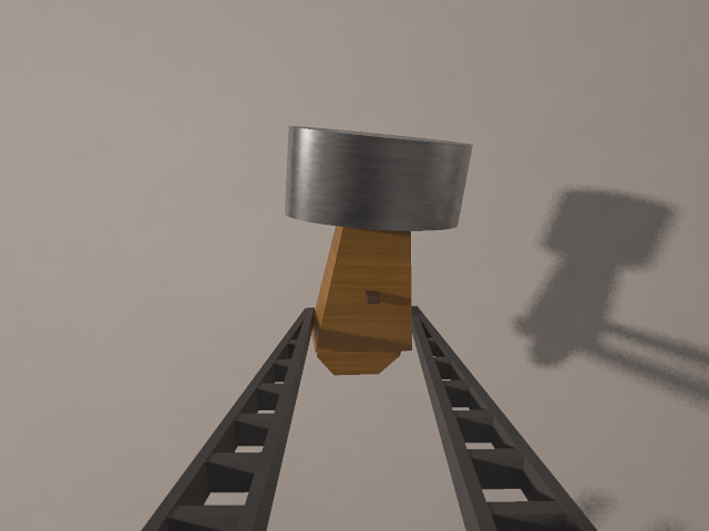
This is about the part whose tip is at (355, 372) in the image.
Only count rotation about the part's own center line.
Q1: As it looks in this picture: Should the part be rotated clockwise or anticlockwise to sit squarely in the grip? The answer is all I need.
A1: Clockwise
